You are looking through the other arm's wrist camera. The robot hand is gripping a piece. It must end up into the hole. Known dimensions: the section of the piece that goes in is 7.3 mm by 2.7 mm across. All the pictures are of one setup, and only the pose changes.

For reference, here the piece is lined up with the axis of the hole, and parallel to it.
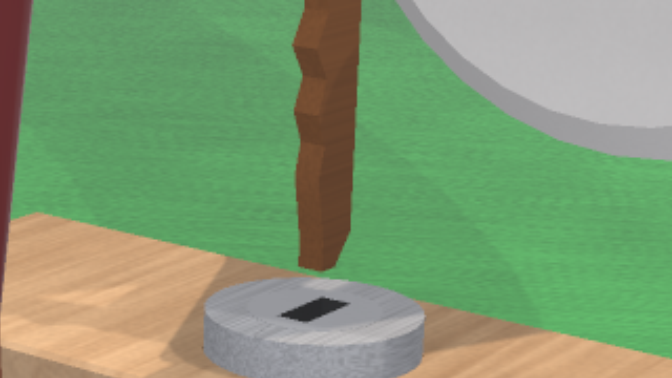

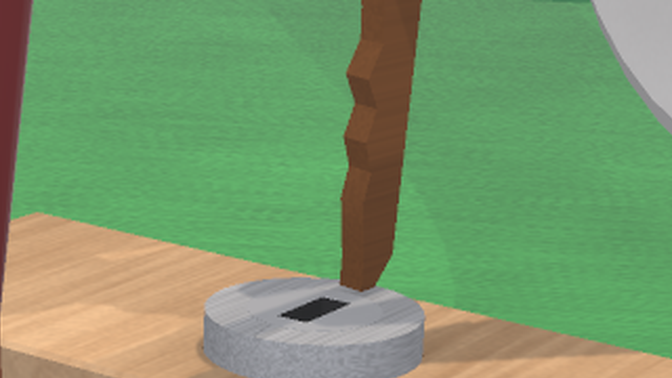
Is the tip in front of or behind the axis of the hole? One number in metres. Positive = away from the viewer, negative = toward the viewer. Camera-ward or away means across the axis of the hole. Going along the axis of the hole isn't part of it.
0.0064
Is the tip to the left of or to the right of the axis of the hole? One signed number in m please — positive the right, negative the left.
0.0040
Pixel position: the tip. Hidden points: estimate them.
(356, 286)
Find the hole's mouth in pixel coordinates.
(314, 309)

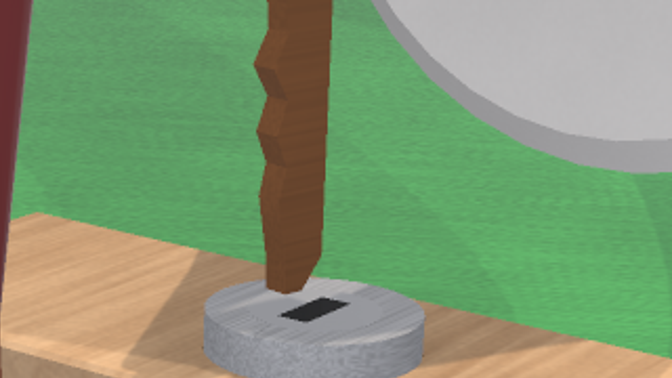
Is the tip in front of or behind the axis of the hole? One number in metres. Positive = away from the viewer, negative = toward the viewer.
-0.0030
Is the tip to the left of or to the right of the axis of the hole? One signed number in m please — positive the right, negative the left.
-0.0031
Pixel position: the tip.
(283, 289)
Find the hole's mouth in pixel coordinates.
(314, 309)

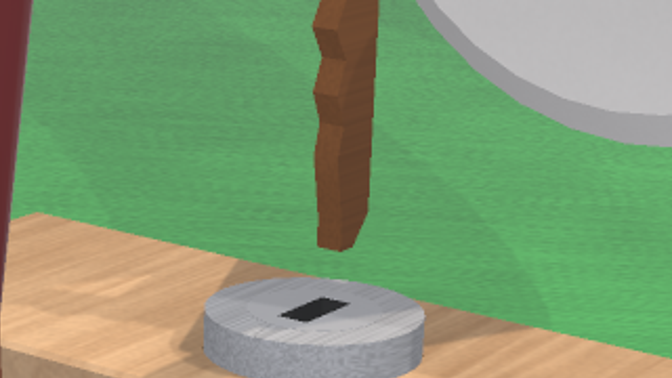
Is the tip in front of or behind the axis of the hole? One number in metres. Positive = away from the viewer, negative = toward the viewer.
0.0030
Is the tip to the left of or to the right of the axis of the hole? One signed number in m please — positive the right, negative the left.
0.0017
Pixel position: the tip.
(334, 247)
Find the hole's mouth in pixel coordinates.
(314, 309)

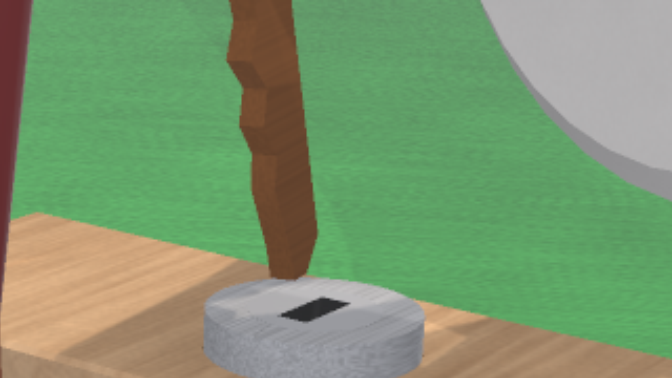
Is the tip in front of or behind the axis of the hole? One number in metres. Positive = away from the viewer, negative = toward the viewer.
-0.0045
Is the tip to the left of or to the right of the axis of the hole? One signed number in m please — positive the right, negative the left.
-0.0026
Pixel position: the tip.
(288, 275)
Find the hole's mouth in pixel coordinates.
(314, 309)

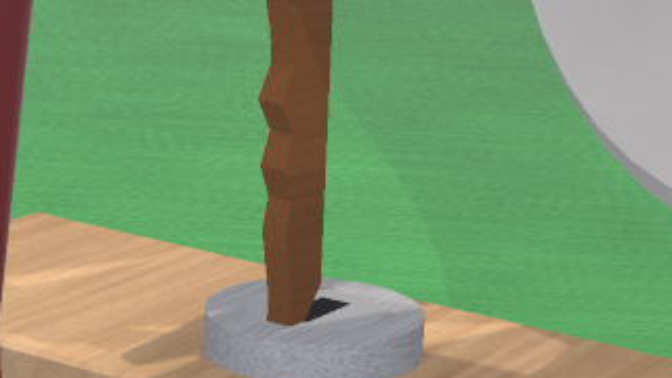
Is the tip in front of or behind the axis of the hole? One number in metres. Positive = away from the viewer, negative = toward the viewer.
-0.0044
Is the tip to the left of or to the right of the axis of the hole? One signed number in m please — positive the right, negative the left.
-0.0028
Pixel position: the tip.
(285, 321)
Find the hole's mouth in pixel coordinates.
(314, 309)

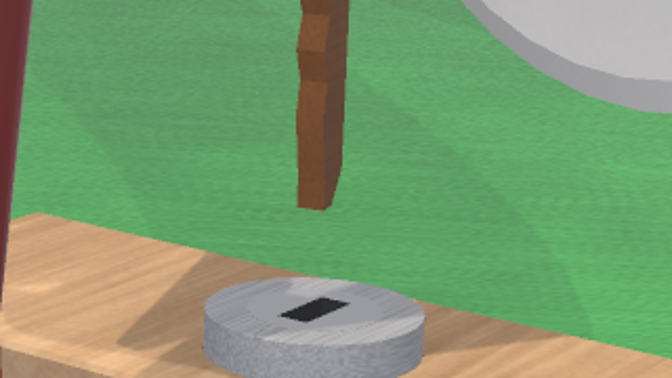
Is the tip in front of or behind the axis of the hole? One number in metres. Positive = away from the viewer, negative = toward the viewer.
0.0019
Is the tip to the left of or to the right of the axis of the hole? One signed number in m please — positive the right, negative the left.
-0.0005
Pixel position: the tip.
(314, 206)
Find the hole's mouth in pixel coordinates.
(314, 309)

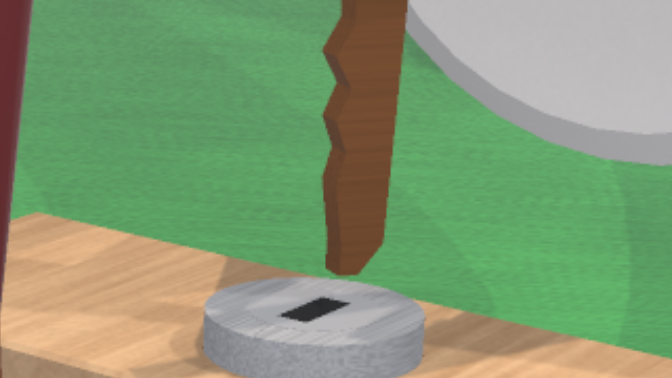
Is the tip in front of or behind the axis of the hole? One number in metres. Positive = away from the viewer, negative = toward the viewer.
0.0038
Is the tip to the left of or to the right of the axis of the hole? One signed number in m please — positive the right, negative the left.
0.0025
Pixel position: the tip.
(341, 271)
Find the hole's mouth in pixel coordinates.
(314, 309)
